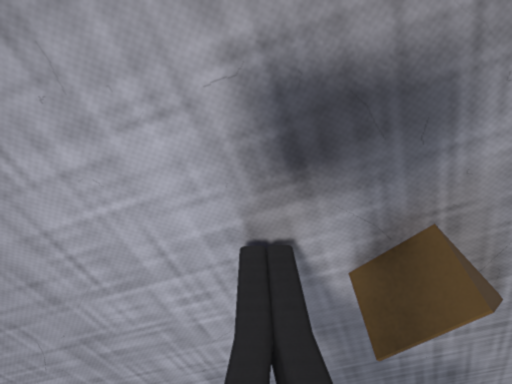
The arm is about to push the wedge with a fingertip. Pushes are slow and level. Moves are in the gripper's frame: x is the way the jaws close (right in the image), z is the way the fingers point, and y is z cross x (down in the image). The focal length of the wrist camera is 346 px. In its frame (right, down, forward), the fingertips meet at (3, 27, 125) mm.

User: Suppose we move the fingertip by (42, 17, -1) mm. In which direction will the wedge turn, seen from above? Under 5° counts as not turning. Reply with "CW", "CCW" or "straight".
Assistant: CCW

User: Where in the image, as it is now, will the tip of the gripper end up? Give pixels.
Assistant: (367, 290)

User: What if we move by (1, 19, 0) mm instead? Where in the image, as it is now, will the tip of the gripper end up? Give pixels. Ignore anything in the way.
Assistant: (264, 292)
